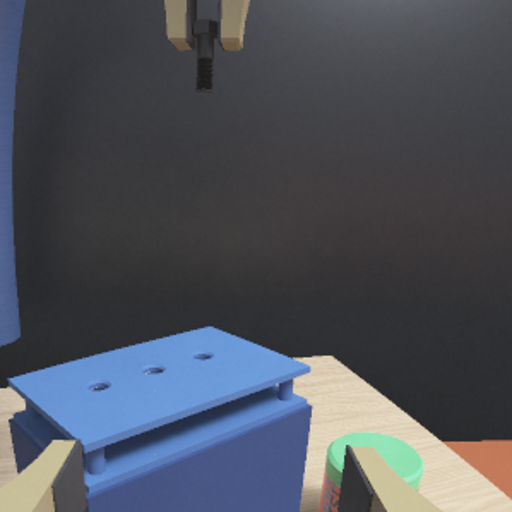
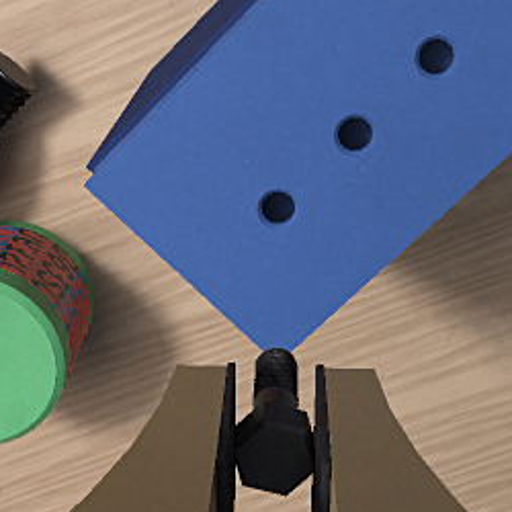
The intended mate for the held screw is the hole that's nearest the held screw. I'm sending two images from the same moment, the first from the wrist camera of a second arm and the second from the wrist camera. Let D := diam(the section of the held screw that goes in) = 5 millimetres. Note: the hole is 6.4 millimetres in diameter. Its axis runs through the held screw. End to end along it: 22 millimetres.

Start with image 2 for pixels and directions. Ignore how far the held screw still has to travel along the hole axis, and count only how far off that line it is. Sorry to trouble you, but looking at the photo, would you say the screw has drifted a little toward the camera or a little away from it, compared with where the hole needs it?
toward
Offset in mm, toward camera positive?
6 mm
